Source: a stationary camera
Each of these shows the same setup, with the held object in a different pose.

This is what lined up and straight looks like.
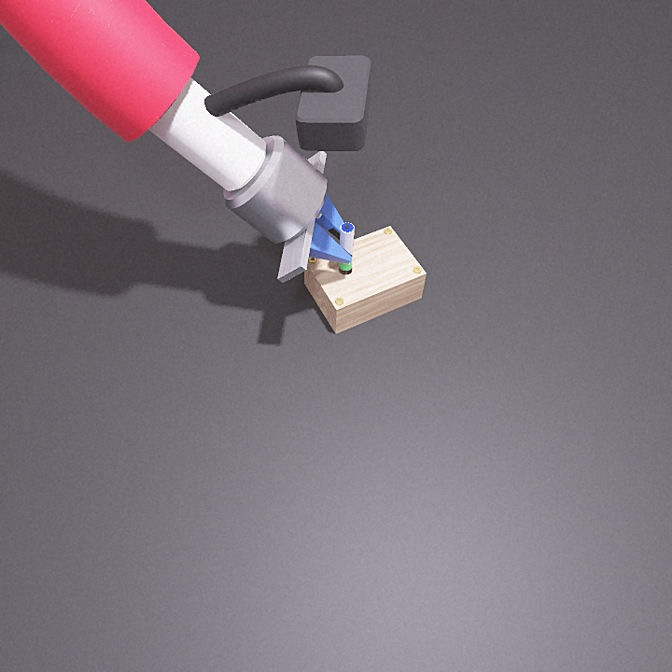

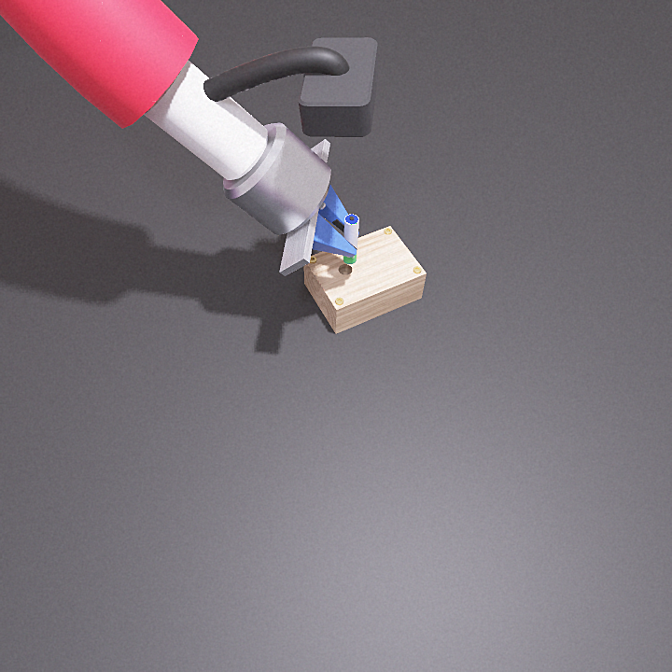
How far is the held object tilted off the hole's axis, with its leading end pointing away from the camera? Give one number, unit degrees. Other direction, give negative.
0
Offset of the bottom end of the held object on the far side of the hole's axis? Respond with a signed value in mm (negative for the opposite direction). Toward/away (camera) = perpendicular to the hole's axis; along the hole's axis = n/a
-7.7
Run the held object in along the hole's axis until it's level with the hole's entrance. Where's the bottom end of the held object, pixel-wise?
(348, 277)
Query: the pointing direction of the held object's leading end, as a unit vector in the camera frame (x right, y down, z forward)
[-0.02, 0.56, 0.83]

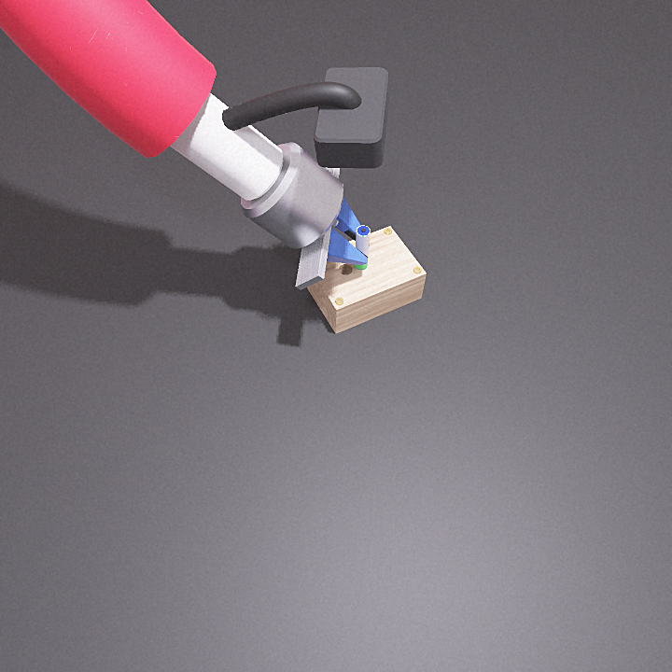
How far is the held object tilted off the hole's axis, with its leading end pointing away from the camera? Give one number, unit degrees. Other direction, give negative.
5
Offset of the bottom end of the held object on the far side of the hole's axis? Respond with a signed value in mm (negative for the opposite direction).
4.9
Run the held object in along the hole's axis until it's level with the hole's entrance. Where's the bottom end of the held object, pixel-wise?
(361, 265)
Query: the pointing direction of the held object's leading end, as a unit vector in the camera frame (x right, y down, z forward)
[0.00, 0.50, 0.87]

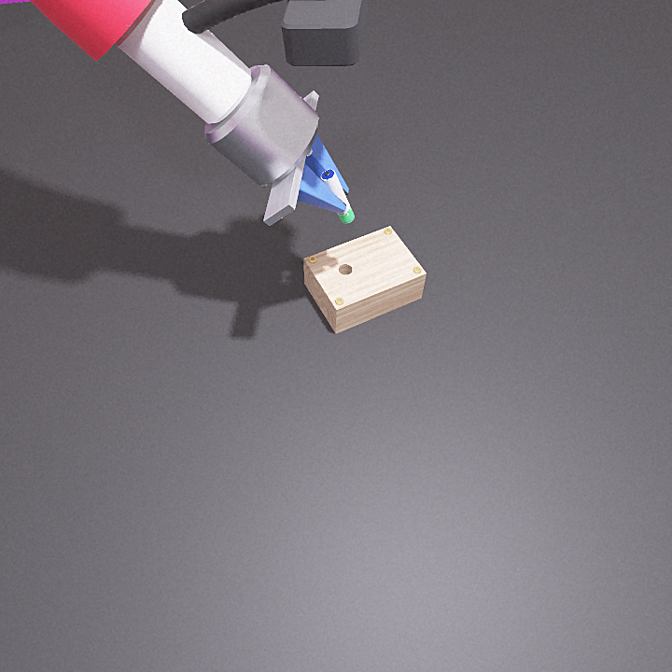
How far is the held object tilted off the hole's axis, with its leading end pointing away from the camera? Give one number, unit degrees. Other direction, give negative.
0
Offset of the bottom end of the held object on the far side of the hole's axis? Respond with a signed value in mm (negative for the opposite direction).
1.6
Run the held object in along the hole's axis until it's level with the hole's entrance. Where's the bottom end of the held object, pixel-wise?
(345, 267)
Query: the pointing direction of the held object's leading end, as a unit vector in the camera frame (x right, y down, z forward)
[0.33, 0.55, 0.77]

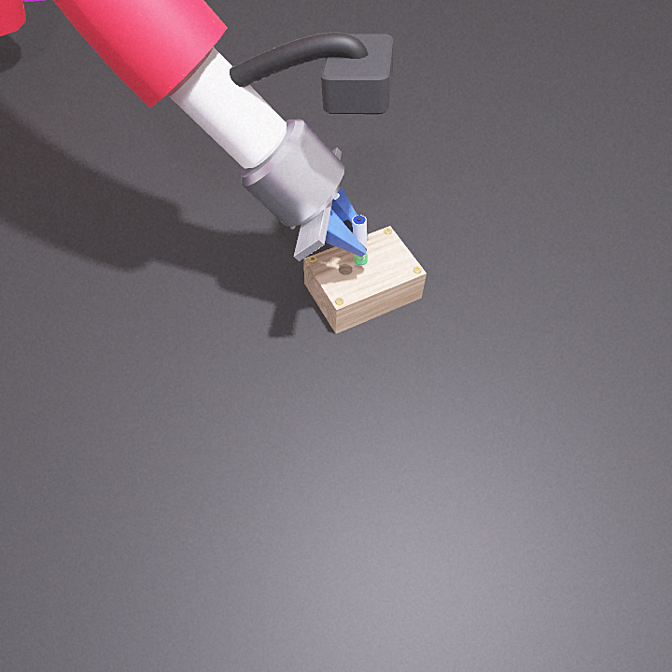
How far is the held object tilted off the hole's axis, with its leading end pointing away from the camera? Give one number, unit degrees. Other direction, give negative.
-3
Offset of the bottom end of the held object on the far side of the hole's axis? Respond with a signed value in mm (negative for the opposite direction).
-0.6
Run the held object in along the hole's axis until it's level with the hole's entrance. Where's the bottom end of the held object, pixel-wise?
(360, 270)
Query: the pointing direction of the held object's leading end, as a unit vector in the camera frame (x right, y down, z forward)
[0.06, 0.60, 0.80]

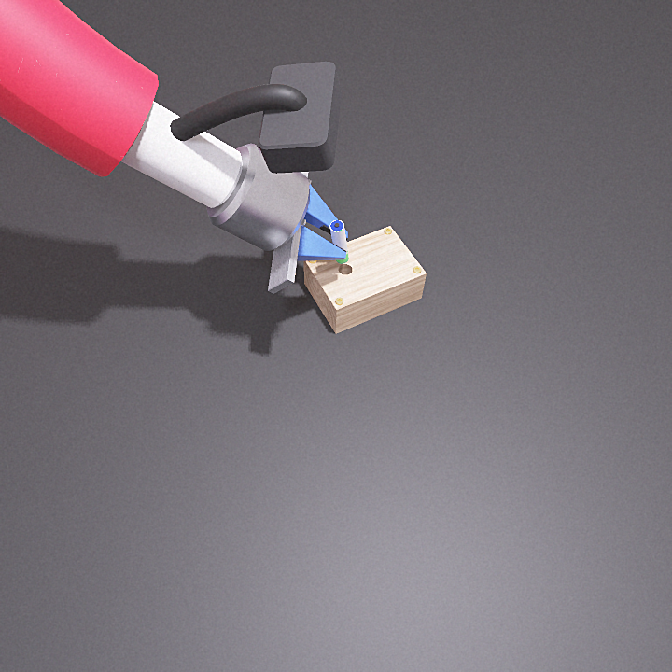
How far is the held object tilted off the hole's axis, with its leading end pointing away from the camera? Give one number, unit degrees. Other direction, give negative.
8
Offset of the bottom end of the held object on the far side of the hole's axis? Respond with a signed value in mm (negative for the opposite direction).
0.2
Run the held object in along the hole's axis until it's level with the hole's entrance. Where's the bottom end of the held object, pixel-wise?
(341, 269)
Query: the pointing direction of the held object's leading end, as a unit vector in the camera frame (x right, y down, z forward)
[0.10, 0.44, 0.89]

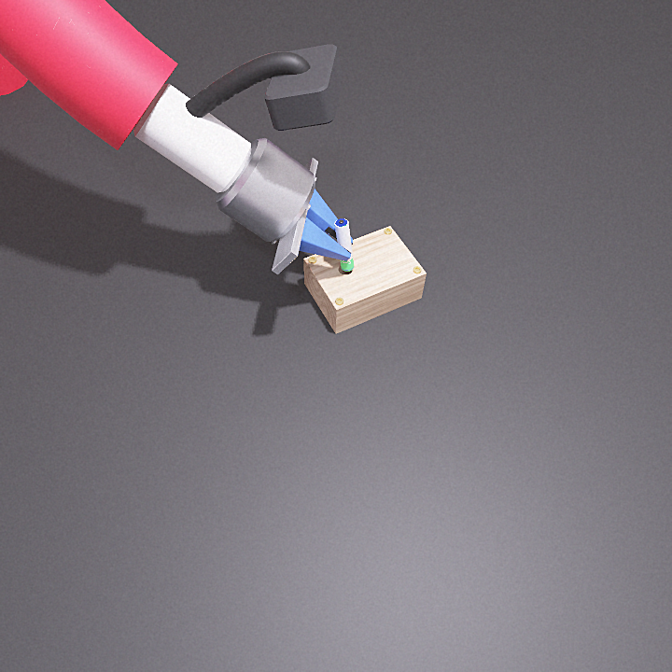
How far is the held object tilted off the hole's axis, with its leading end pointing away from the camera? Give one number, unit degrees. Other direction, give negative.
-9
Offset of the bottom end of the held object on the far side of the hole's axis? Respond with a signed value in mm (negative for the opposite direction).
-0.3
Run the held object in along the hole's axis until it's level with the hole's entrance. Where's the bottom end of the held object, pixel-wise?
(347, 269)
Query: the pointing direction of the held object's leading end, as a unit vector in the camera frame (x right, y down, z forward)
[0.12, 0.69, 0.71]

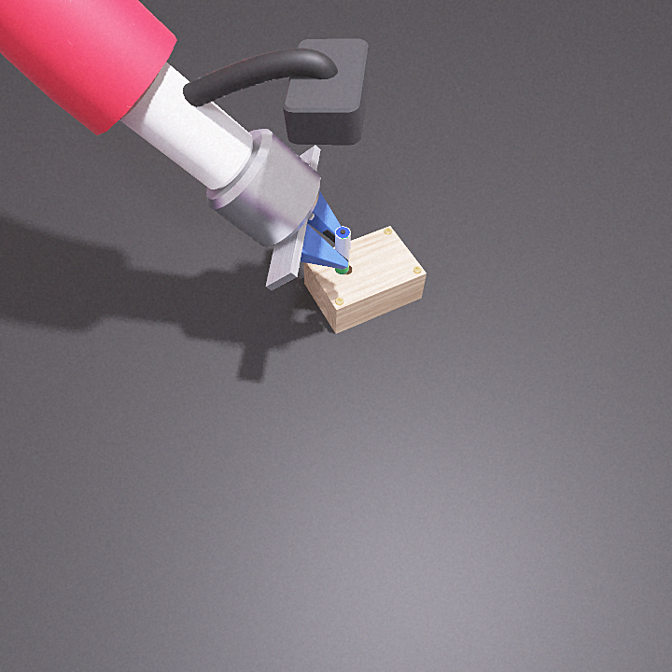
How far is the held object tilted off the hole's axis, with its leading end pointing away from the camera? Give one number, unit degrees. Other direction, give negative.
6
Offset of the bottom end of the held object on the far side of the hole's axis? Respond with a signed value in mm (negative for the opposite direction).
-28.2
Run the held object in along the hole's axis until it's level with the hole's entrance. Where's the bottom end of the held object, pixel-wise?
(340, 297)
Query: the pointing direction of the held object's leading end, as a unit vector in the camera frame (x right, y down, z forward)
[-0.01, 0.47, 0.88]
